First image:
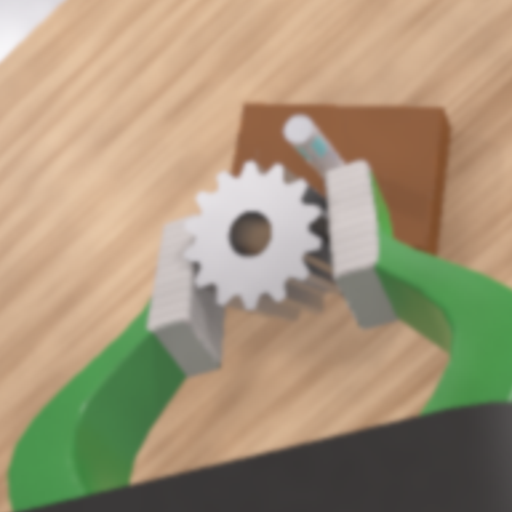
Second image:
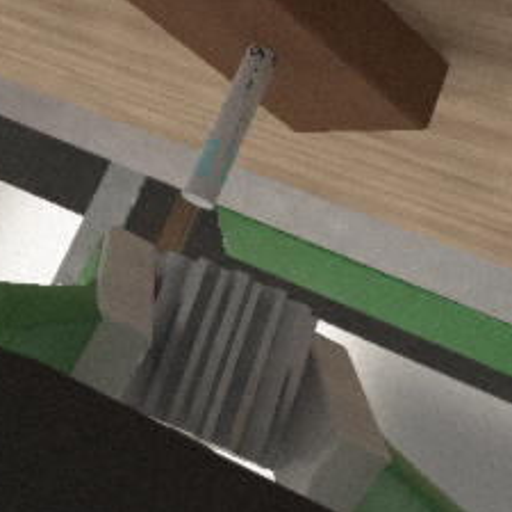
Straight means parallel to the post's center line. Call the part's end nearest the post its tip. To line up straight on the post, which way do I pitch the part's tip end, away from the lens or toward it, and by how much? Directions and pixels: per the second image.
Toward the lens, 2°
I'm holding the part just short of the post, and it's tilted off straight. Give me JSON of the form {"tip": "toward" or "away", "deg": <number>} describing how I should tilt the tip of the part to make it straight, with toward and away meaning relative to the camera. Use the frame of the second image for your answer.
{"tip": "toward", "deg": 2}
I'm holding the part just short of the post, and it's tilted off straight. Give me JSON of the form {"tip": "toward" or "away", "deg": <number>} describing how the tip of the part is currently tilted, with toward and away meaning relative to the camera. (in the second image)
{"tip": "away", "deg": 2}
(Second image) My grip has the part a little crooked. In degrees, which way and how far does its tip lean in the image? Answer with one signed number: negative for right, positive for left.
3°
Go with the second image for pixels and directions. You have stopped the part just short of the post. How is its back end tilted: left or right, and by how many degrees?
Right, 3°
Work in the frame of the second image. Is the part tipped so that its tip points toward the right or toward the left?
Its tip points toward the left.
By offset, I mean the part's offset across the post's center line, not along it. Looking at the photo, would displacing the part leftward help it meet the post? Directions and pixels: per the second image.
Yes
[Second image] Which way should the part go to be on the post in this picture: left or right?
left
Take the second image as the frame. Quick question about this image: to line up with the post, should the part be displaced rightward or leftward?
It should be displaced leftward.
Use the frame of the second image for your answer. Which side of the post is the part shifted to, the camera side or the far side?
The camera side, 36 mm.
